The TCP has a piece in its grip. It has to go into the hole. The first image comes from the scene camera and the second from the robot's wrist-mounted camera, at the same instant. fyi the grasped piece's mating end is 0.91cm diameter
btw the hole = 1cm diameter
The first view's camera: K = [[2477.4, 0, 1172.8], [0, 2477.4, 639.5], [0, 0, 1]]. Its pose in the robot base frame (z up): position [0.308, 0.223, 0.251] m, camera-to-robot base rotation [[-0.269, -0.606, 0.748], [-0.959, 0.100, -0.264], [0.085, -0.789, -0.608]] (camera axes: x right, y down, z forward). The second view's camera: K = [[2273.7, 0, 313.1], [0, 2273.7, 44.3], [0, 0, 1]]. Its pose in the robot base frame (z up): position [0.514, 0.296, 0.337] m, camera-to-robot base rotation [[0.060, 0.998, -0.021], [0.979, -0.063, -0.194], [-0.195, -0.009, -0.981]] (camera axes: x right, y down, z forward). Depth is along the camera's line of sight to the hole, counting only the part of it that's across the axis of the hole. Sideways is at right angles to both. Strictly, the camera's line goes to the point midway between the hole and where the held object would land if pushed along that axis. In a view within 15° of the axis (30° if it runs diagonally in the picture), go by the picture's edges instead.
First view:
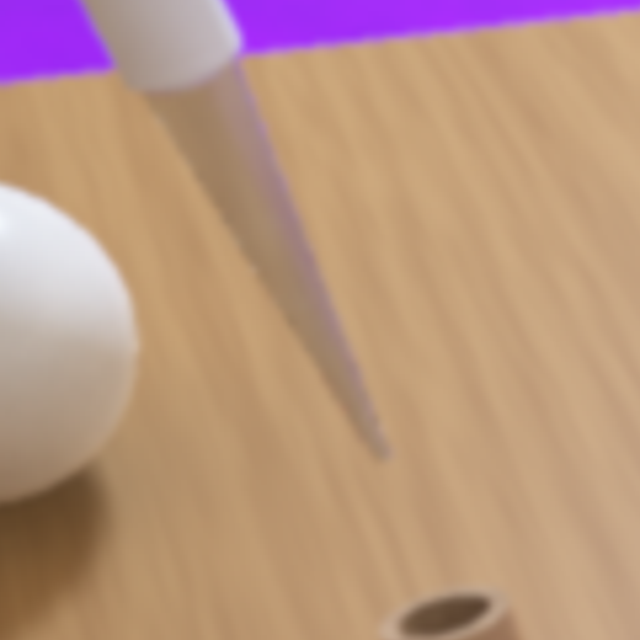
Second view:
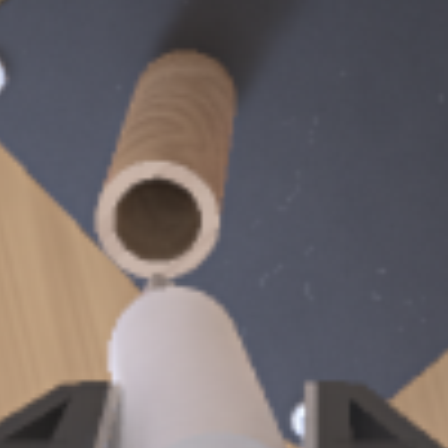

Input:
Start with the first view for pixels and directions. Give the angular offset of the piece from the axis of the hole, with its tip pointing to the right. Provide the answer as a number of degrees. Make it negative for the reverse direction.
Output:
7.7
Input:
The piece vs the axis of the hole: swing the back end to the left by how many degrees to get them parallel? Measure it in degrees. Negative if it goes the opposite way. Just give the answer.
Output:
-7.7
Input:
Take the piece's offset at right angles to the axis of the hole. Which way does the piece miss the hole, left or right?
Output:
left
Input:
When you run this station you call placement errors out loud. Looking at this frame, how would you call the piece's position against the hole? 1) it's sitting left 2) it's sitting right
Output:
1
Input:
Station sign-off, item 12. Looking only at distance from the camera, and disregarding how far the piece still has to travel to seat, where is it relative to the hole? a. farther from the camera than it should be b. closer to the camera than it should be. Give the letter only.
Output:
a
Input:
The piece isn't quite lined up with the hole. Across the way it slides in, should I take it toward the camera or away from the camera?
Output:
toward
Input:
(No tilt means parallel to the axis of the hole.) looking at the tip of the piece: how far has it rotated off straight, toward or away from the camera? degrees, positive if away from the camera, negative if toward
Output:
+9.2°
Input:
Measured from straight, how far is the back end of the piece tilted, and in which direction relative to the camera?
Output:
9.2°, toward the camera
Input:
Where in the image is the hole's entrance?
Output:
(444, 615)
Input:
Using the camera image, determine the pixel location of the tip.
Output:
(383, 456)
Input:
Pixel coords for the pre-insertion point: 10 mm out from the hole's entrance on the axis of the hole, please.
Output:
(417, 531)
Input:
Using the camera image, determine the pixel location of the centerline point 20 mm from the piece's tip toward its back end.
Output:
(299, 292)
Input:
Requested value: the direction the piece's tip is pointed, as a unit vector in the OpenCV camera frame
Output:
[0.21, 0.76, 0.62]
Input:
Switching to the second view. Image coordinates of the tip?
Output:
(157, 281)
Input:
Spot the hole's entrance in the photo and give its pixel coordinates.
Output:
(157, 220)
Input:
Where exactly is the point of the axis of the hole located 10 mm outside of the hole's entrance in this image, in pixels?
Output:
(151, 246)
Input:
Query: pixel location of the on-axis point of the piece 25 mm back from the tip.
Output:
(166, 316)
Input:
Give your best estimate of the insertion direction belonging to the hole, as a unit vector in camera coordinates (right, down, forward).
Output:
[0.00, -0.21, 0.98]
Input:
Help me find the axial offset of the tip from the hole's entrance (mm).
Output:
18.3
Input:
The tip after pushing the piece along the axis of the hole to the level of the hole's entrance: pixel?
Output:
(168, 230)
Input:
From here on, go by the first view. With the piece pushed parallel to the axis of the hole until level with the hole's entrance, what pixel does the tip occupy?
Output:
(433, 613)
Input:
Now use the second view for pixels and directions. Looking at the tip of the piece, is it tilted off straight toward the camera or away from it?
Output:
Away
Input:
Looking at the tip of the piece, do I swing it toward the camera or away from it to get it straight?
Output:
Toward
